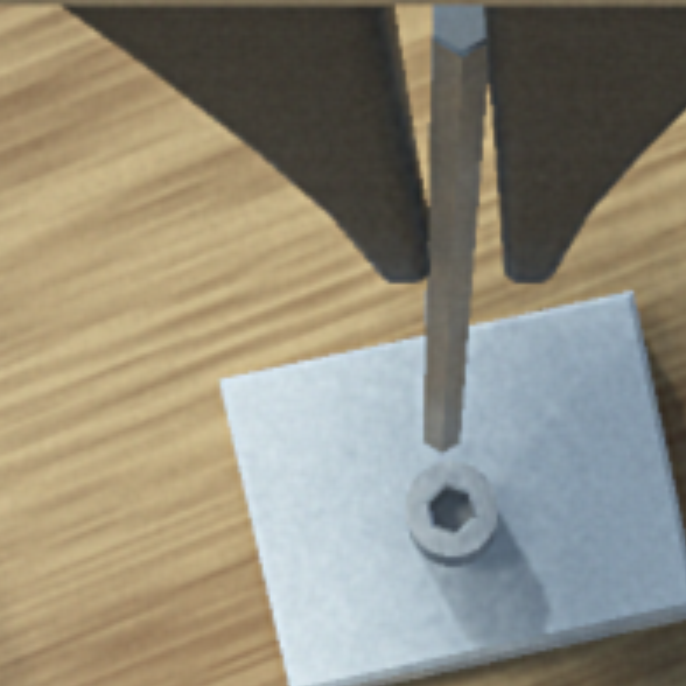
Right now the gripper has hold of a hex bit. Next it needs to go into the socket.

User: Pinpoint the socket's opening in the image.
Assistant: (451, 508)
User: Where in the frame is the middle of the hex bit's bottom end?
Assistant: (441, 433)
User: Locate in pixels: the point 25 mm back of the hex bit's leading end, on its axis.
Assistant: (448, 305)
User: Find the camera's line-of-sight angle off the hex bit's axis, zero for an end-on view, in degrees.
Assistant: 20
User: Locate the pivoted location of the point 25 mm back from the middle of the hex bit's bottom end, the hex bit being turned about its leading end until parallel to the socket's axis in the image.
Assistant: (431, 339)
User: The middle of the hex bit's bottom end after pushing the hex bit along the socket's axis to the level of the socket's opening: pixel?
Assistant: (446, 478)
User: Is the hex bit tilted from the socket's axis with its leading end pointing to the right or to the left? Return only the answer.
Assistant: left
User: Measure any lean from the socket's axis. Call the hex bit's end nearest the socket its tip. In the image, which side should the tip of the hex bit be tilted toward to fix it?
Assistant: Right
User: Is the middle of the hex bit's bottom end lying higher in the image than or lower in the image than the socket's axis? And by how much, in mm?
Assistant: 2.7 mm higher
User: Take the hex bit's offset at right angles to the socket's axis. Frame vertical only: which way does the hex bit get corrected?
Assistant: Toward the bottom
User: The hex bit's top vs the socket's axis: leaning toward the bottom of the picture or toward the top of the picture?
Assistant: up
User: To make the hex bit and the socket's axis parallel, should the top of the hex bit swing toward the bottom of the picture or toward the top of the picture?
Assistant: down
